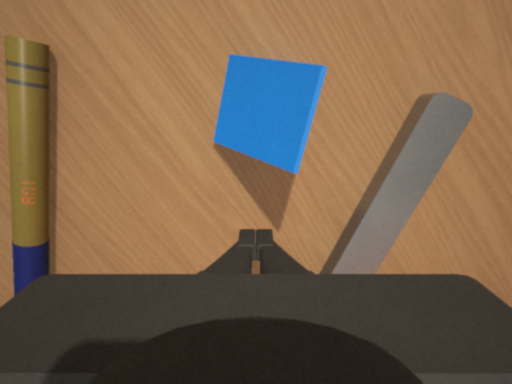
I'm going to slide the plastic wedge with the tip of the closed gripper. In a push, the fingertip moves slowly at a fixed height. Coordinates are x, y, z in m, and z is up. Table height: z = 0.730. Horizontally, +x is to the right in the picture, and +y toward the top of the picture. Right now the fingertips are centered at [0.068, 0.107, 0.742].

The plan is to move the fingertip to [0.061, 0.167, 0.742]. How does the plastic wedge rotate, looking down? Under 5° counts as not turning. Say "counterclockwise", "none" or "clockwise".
clockwise
